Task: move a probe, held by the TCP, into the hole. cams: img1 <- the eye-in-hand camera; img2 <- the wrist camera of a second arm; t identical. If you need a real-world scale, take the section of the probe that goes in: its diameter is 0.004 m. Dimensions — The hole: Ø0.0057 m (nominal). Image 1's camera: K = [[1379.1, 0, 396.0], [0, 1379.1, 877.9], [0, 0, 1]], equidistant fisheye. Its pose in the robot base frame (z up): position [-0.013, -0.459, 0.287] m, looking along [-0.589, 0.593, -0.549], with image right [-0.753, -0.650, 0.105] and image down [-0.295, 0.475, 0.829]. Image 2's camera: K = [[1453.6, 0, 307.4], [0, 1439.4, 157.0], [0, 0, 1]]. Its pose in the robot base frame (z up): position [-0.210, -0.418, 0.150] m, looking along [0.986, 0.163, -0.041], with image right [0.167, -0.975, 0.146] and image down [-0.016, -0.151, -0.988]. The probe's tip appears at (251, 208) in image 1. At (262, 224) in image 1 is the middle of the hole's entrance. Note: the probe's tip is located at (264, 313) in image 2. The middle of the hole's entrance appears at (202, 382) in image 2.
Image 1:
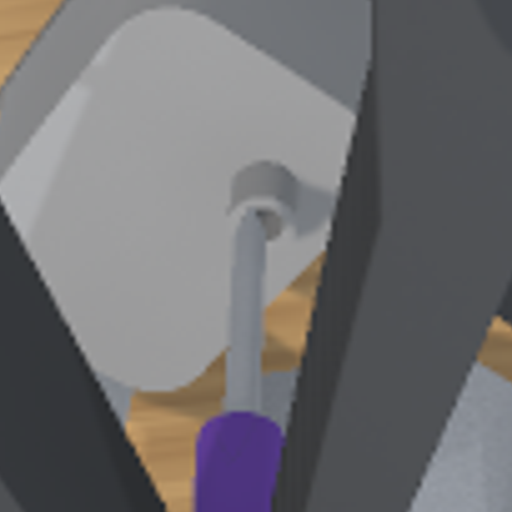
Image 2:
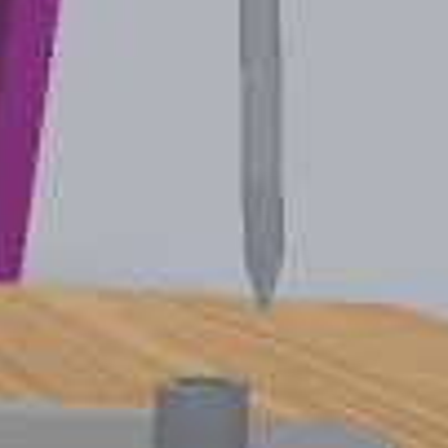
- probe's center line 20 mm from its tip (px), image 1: (246, 309)
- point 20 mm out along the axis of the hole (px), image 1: (255, 314)
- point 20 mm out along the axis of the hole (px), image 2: (208, 177)
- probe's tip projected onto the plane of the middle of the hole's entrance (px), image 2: (262, 376)
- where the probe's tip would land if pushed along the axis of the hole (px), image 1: (253, 182)
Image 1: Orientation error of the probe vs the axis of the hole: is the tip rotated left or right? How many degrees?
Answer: left, 1°
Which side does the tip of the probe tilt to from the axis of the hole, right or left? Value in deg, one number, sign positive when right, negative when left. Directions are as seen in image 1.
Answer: -1
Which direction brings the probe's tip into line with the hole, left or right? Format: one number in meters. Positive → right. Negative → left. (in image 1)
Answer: 0.0016
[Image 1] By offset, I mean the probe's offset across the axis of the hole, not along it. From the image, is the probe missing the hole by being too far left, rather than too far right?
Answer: Yes
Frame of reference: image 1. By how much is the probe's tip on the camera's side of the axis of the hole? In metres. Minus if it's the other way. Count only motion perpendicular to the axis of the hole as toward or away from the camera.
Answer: 0.0069
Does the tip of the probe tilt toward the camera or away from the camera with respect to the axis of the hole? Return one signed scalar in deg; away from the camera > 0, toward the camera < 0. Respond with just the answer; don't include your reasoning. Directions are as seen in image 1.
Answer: -3
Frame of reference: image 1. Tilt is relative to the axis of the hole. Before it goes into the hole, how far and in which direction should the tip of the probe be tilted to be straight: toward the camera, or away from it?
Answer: 3° away from the camera
